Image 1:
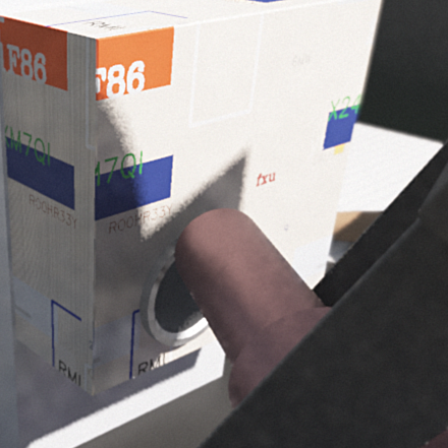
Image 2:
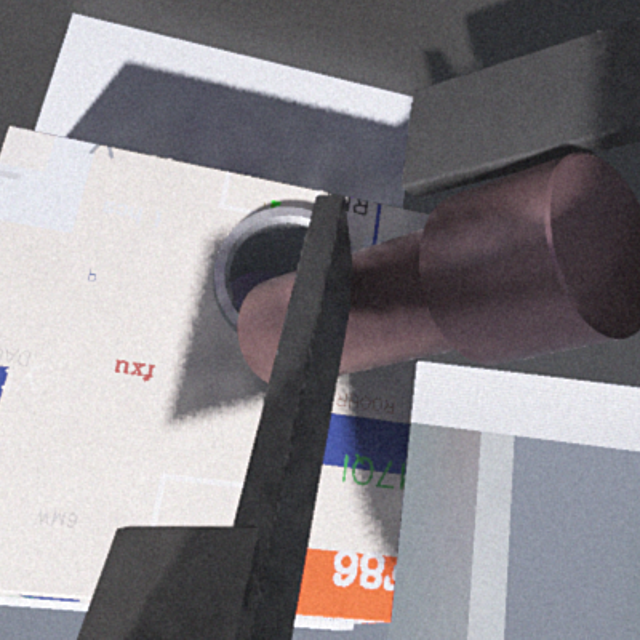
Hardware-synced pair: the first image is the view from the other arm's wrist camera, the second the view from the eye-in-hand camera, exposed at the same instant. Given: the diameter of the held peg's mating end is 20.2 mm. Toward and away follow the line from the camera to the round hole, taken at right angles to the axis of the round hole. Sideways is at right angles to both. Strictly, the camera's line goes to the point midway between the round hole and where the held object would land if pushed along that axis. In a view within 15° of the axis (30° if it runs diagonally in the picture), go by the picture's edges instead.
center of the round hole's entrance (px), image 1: (193,291)
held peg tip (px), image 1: (217,249)
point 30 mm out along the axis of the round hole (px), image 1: (291,343)
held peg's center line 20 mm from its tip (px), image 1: (246,292)
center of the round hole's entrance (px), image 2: (290,275)
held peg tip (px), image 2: (283,331)
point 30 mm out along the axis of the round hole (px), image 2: (322,221)
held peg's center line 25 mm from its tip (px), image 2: (374,306)
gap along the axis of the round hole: 5.8 mm
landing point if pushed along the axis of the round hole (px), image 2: (278,339)
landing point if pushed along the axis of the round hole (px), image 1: (199,241)
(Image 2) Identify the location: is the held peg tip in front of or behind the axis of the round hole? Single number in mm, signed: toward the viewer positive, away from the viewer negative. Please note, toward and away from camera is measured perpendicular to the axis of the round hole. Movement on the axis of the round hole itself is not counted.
12.4
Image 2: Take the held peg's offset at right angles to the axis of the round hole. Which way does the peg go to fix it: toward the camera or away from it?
Away from the camera, 12.4 mm.
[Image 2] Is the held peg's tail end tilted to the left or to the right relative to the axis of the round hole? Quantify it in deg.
26° right
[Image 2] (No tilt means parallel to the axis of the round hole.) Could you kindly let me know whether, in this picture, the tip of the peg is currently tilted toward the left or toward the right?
The tip is tilted toward the left.
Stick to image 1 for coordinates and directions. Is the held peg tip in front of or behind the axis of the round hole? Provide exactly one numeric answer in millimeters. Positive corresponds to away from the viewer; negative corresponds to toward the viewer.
-7.0
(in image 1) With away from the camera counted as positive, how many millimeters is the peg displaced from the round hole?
-7.0 mm
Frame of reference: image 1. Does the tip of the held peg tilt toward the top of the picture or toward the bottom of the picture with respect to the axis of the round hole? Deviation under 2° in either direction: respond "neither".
up
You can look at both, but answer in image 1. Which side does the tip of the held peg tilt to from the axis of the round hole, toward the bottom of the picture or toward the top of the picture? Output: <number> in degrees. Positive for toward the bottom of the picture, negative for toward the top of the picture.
-16
